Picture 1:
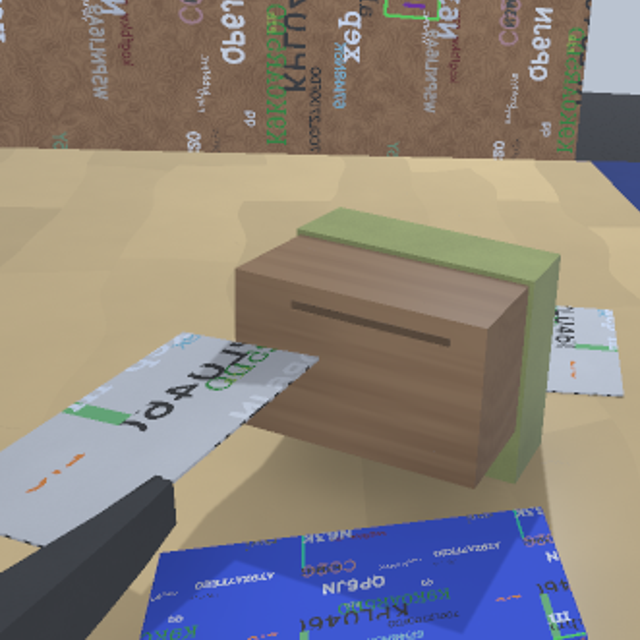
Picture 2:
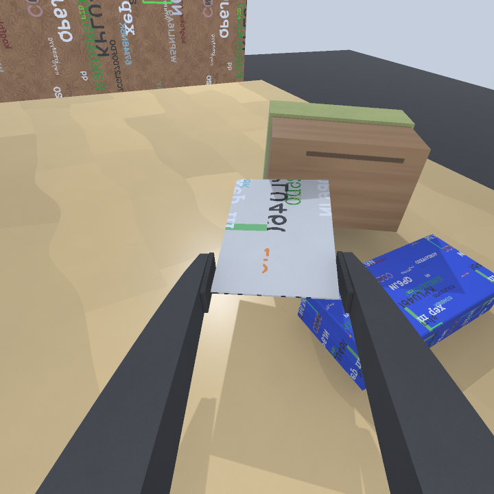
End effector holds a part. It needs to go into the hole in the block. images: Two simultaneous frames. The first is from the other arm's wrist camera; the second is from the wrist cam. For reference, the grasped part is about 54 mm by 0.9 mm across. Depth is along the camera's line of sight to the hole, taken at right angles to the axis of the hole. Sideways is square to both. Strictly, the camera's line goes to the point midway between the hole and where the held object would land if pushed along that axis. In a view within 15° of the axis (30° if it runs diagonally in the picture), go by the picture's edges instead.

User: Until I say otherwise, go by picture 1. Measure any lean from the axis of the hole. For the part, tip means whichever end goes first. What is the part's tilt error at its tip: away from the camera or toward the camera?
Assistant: The tip is off by 6° toward the camera.
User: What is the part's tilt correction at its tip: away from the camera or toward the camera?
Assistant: The tip needs 6° away from the camera.
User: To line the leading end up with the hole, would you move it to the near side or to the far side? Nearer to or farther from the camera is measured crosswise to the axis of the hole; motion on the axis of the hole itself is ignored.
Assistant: near side
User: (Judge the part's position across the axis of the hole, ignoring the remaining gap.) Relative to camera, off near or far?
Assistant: Far
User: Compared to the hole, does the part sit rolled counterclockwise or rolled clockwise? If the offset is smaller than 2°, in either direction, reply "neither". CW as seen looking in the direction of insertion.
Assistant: counterclockwise
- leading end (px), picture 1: (249,345)
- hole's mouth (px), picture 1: (367,323)
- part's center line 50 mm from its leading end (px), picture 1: (122,439)
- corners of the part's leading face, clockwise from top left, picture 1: (187,332), (315,356), (316,358), (187,334)
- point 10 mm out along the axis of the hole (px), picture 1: (350,337)
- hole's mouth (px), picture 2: (355,157)
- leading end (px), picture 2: (281,179)
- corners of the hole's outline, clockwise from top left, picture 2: (306,151), (404,159), (403,163), (306,156)
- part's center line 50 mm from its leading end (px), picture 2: (277,237)
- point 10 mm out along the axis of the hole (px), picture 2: (358,165)
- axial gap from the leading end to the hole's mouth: 3.6 mm
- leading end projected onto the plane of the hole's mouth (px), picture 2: (281,177)
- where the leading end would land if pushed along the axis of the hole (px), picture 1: (257,340)
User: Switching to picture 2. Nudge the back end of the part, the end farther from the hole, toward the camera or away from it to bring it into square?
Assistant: Toward the camera
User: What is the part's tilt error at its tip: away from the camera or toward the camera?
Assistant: The tip is off by 5° toward the camera.
